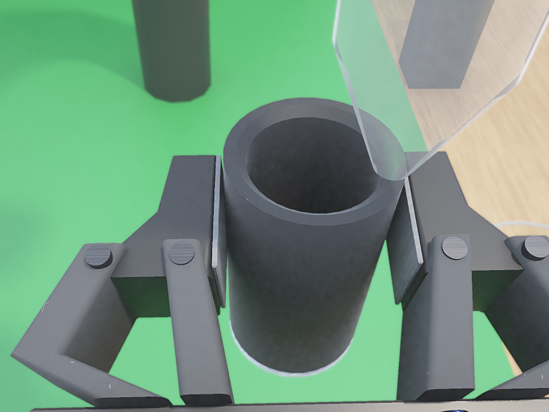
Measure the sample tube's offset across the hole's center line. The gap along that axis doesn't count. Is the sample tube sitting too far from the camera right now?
No

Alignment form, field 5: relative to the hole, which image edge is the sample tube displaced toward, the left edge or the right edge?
Right edge

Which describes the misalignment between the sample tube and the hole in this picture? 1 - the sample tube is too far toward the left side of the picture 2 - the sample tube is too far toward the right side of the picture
2

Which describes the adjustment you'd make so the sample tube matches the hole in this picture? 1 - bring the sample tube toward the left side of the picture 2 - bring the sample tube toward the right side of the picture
1
